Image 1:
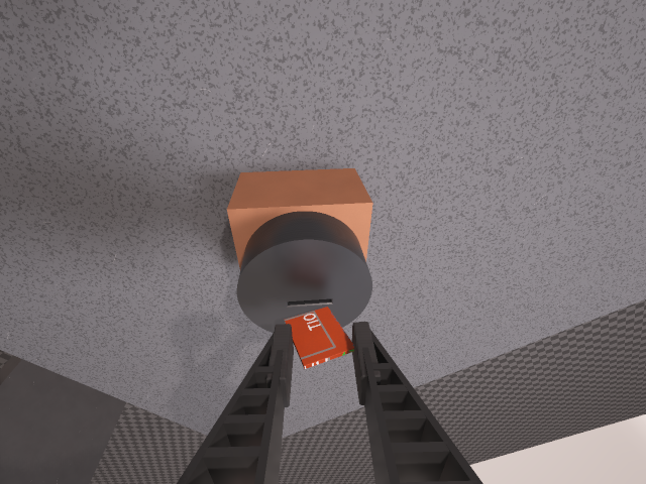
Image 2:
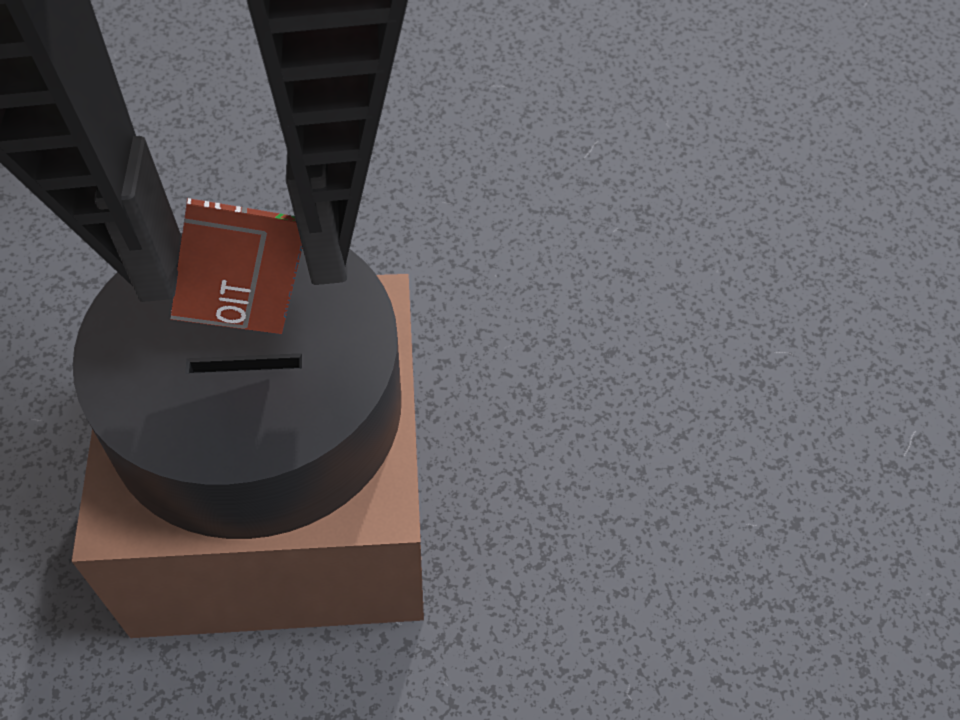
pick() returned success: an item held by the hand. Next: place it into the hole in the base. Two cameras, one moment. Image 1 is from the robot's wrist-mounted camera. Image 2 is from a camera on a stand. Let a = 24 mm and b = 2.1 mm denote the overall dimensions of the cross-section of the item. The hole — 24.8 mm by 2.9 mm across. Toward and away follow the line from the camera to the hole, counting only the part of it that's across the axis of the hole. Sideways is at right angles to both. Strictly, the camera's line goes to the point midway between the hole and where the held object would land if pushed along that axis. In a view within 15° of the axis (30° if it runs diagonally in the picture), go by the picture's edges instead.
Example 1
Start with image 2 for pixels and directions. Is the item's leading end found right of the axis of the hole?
No
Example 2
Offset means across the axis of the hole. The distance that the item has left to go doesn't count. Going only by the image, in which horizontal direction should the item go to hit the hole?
Rightward
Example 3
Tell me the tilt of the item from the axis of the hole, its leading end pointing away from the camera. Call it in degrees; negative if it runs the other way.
-6
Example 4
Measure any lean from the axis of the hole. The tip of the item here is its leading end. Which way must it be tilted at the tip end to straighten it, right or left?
right
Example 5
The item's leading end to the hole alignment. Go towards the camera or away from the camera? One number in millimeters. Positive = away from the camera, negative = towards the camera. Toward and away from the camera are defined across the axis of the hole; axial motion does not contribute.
-3.9
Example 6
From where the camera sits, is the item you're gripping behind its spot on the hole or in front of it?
Behind
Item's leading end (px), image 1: [306, 314]
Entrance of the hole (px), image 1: [309, 302]
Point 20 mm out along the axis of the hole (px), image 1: [311, 332]
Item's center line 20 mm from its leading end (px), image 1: [320, 339]
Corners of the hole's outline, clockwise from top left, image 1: [287, 302], [331, 299], [331, 303], [287, 306]
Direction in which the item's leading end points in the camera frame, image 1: [-0.36, -0.37, 0.86]
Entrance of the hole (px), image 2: [244, 363]
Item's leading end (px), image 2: [227, 324]
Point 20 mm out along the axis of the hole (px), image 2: [228, 311]
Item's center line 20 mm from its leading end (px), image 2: [240, 255]
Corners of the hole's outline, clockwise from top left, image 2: [189, 360], [299, 355], [298, 366], [188, 371]
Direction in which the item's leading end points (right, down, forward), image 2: [-0.30, 0.69, 0.66]
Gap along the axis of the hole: 10.8 mm
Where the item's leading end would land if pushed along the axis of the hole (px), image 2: [235, 351]
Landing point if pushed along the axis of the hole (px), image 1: [305, 299]
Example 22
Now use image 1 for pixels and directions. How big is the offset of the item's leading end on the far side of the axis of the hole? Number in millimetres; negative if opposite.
-3.4
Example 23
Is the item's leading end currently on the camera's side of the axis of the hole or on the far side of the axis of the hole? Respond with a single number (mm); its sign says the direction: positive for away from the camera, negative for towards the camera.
-3.4
